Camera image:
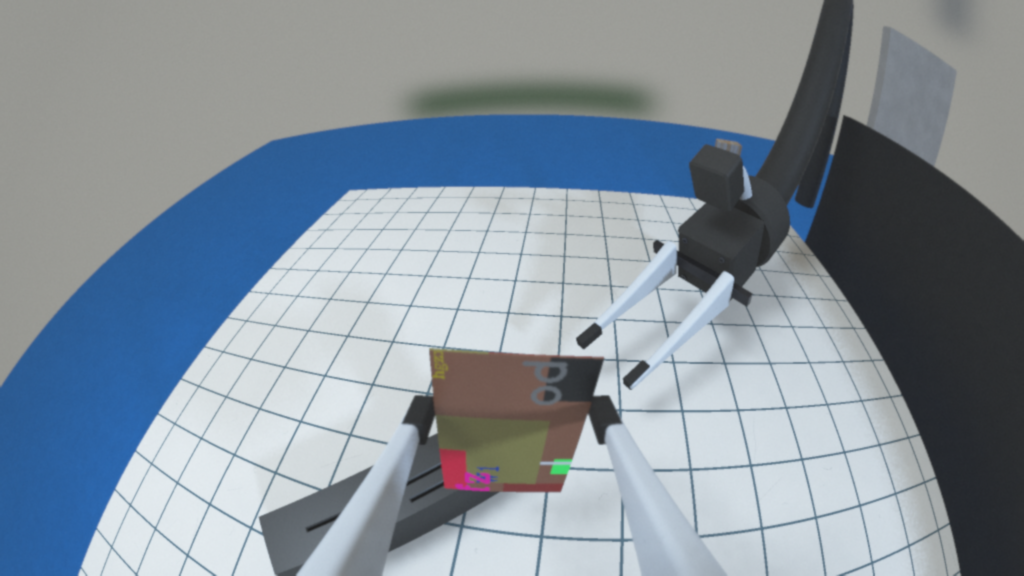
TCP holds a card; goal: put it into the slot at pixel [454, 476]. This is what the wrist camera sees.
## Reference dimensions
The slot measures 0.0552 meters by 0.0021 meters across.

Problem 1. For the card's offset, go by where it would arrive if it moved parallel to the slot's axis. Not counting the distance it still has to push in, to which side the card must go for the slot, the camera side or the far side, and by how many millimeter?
To the far side, 25 mm.

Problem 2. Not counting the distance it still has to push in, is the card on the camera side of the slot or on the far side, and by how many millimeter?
On the camera side, 25 mm.

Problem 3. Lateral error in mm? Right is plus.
21 mm

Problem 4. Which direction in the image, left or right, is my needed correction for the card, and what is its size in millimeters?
Left, 21 mm

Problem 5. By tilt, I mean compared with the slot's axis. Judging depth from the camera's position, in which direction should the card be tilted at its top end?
Toward the camera's position

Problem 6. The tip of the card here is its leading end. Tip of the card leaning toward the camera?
Yes

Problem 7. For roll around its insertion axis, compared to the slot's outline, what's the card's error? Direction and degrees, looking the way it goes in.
Clockwise 34.4°

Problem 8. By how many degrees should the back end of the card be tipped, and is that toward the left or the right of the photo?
8.7°, toward the left.
